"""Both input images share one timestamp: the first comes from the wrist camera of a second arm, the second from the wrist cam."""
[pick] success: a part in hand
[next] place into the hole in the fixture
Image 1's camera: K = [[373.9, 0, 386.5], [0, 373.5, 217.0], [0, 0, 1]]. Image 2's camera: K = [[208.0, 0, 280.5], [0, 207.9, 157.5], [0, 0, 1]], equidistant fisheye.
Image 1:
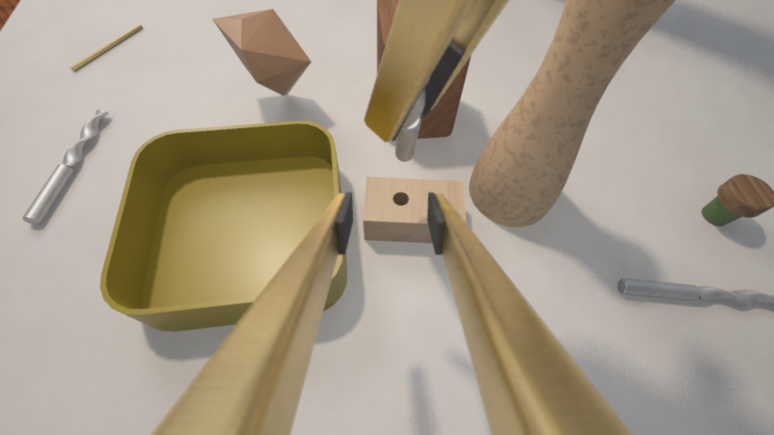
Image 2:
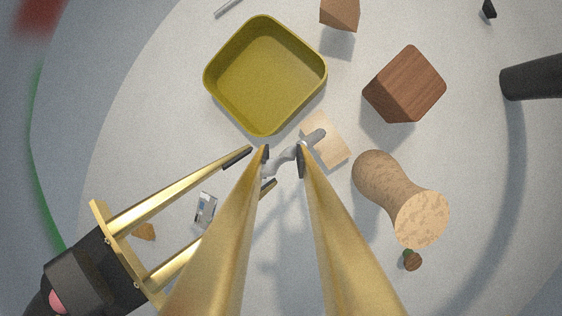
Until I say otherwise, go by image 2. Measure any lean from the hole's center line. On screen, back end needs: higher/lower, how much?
Higher, 12°
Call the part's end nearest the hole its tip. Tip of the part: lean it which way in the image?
Left
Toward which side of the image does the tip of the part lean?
Right
